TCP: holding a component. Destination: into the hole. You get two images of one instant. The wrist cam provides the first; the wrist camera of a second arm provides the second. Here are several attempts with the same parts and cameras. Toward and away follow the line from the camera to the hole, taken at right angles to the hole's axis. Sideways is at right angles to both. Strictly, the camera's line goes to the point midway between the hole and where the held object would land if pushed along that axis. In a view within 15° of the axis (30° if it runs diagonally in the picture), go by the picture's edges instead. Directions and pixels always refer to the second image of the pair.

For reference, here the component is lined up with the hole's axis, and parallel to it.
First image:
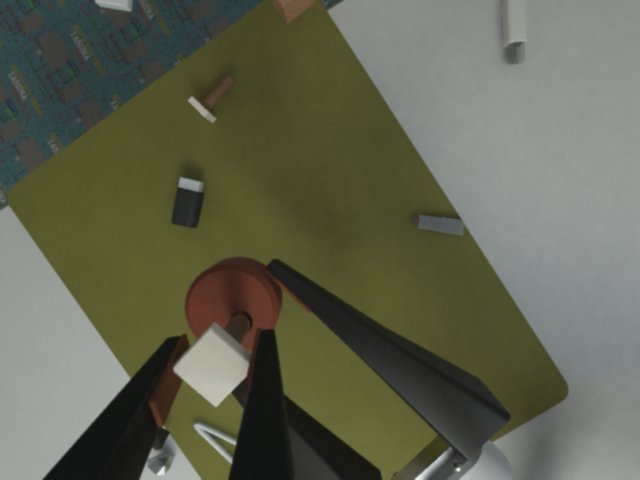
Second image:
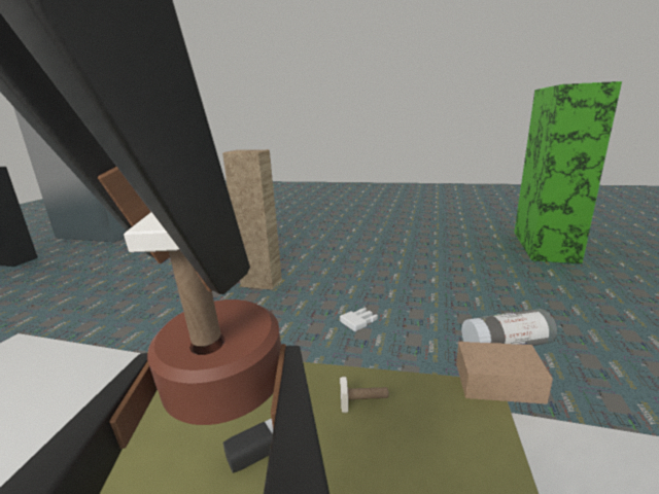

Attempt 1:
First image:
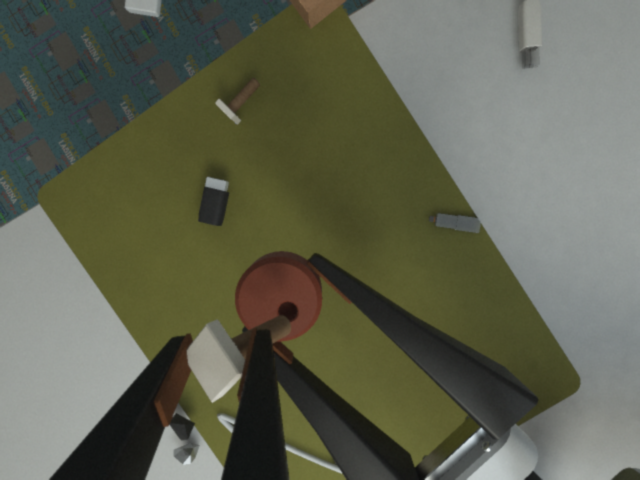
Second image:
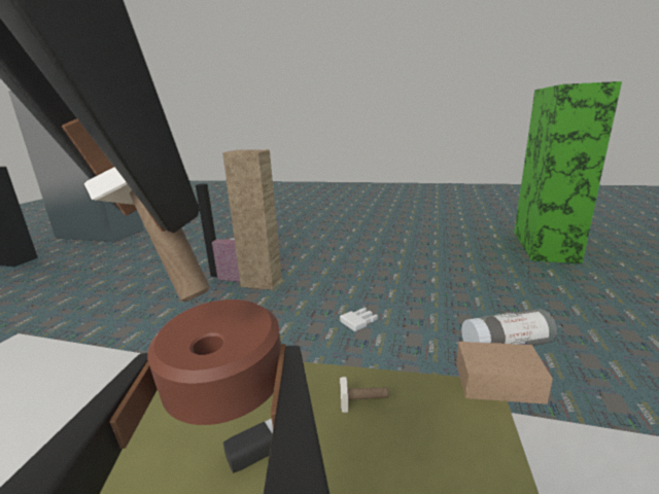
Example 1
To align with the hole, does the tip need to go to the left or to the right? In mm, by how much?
0.0 mm

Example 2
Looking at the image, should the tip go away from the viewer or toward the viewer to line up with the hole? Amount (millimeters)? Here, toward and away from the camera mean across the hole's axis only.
0.0 mm

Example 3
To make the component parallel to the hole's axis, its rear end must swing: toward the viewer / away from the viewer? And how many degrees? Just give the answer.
30 deg toward

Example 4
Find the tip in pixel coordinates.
x=197, y=296

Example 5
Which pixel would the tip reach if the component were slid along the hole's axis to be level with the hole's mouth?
x=207, y=343

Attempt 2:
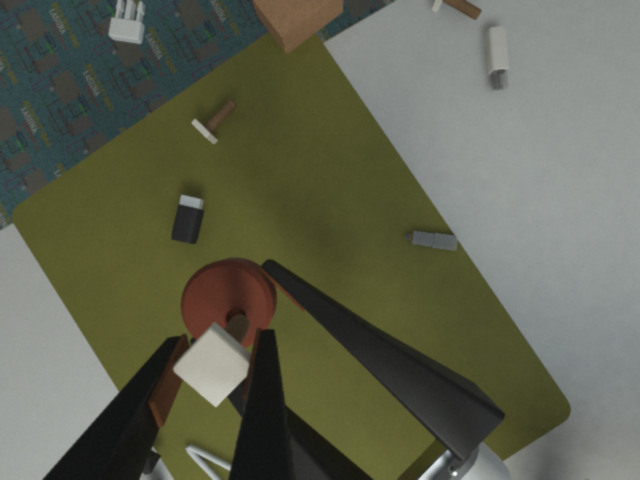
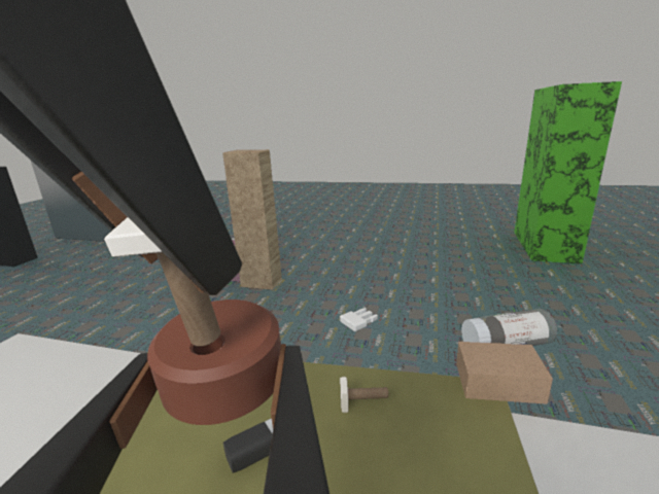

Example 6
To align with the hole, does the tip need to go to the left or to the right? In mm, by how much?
0.1 mm left

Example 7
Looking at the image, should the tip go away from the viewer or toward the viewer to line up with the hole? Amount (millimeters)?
3.3 mm away

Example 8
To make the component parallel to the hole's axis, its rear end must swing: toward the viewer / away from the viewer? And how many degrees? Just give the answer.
2 deg away

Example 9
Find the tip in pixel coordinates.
x=206, y=337

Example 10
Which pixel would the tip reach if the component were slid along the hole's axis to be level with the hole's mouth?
x=209, y=349

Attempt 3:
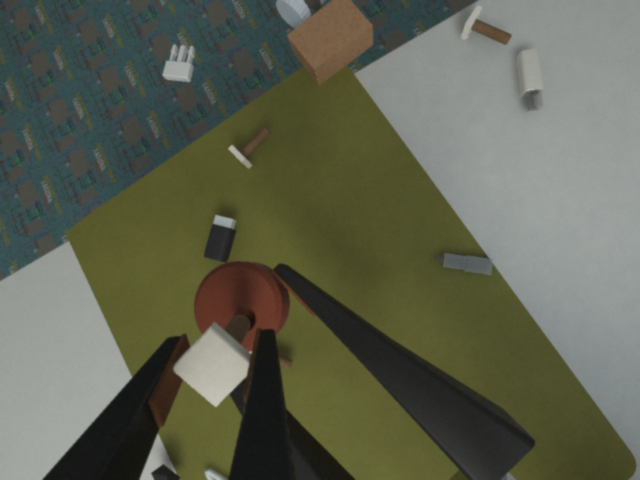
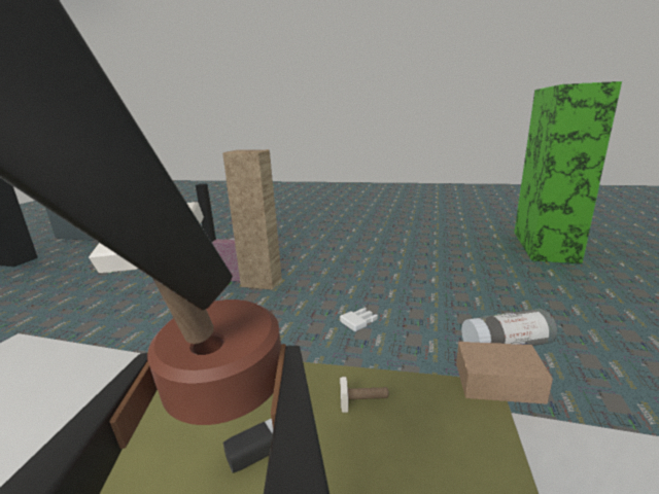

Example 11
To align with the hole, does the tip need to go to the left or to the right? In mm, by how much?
1.4 mm right

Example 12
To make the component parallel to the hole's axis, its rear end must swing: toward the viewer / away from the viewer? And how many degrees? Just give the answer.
11 deg away

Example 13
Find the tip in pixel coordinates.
x=200, y=333

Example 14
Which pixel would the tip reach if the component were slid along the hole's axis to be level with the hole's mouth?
x=202, y=344

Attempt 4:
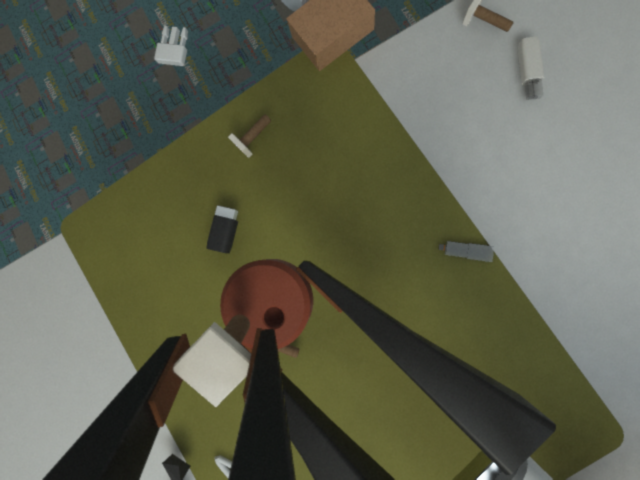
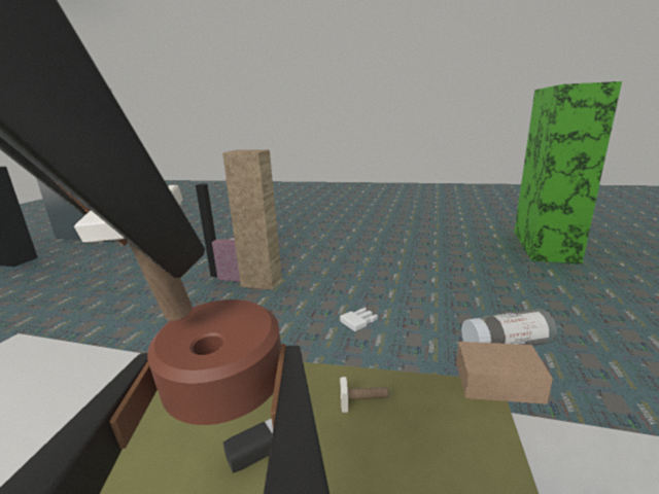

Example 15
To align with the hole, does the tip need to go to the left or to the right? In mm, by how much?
5.9 mm right

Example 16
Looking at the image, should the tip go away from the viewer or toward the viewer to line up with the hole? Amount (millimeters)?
12.1 mm toward

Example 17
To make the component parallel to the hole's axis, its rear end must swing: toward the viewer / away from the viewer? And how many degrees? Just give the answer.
7 deg away

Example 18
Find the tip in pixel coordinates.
x=179, y=313

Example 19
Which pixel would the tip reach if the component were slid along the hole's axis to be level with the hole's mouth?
x=183, y=328

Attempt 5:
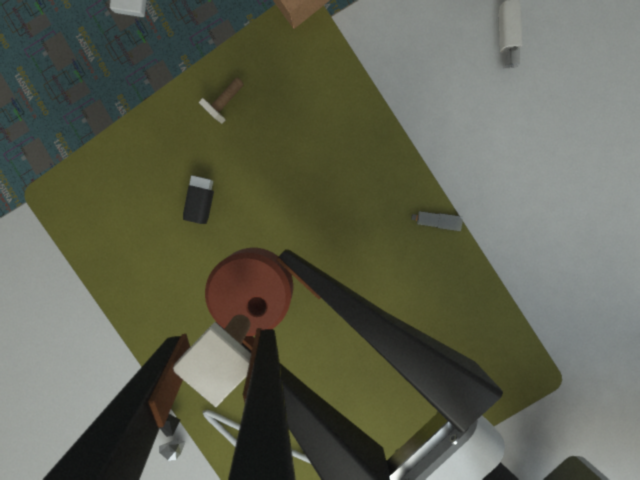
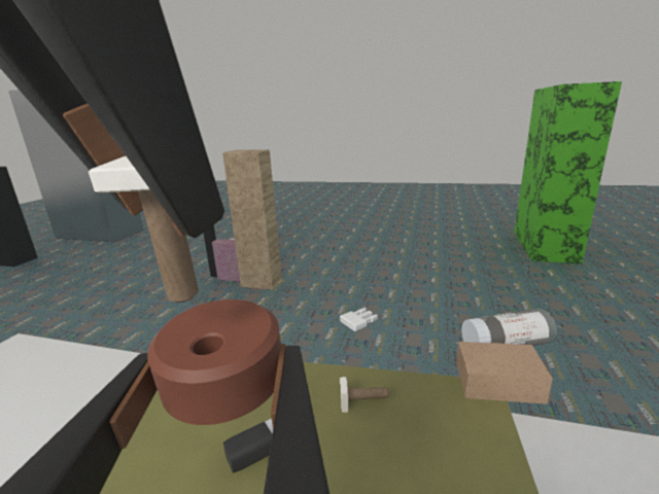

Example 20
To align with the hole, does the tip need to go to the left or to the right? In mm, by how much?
3.4 mm right

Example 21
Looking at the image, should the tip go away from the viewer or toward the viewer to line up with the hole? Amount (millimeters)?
3.0 mm toward

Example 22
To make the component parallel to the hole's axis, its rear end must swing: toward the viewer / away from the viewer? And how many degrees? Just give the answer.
0 deg

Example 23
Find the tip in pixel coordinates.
x=183, y=296

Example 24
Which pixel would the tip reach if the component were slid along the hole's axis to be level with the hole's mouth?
x=195, y=341
